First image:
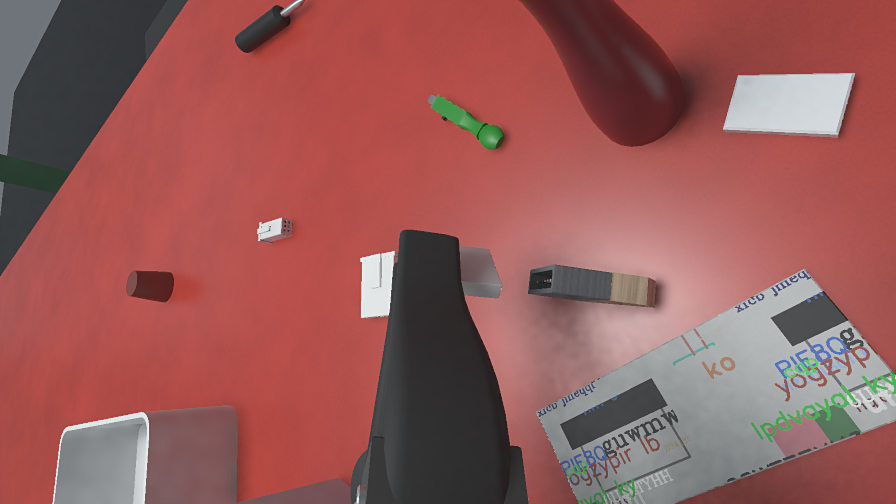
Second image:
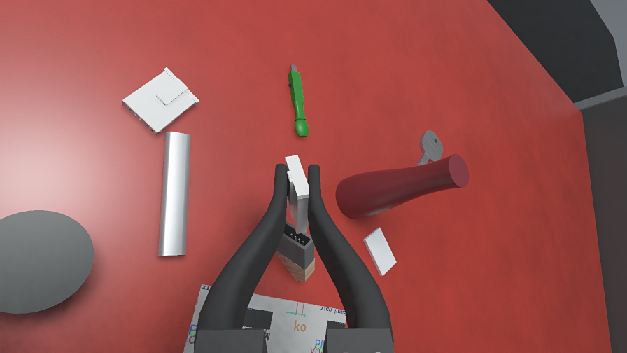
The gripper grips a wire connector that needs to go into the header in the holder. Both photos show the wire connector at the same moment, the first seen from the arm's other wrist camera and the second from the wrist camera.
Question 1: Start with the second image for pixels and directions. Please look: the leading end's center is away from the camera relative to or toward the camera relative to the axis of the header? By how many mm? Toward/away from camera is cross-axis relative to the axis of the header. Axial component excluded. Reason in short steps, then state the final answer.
The second image: leading end at x=296, y=215, header at x=291, y=232
The first image: leading end at x=493, y=272, header at x=540, y=280
Let g be the gap along the axis, d the offset away from the second image's camera, and s the offset to the right in the second image
s ≈ 2.9 mm
In the second image it looks 7.8 mm out along the axis: 0.61 g + 0.79 d - 0.01 s = 7.8
In the first image it looks 14.2 mm out along the axis: 0.95 g + 0.23 d - 0.21 s = 14.2
Solving: g = 16.2 mm, d = -2.6 mm
Final answer: 2.6 mm toward
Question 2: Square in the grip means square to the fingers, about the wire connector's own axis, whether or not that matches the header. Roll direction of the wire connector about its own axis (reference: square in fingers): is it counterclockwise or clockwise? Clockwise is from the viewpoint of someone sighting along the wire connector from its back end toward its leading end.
counterclockwise
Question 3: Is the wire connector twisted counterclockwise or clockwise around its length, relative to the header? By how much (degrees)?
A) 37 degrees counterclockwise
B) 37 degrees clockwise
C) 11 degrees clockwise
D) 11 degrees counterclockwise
B
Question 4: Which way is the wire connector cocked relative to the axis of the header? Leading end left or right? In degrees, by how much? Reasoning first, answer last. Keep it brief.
Leading end at x=296, y=215
20 mm back along its center line: x=297, y=187
If it were straight, that would be at x=295, y=185
The difference has a component of 1.8 px right
At about 2.34 px/mm, that's 1.8 / 2.34 = 0.8 mm
Its back end leans asin(0.8 / 20) = 2° that way, so its leading end points left
Final answer: 2 degrees left
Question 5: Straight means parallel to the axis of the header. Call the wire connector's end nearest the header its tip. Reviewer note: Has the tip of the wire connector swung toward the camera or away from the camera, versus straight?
The tip has swung 5° away from the camera.
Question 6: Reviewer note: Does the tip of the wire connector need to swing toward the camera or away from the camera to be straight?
The tip needs to swing 5° toward the camera.
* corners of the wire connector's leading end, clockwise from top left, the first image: x=489, y=248, x=503, y=285, x=498, y=299, x=485, y=261
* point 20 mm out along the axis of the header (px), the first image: x=479, y=271
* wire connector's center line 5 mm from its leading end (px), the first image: x=478, y=270
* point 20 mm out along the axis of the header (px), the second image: x=289, y=206
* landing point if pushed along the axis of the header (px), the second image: x=297, y=236
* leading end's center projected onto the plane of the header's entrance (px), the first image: x=544, y=279
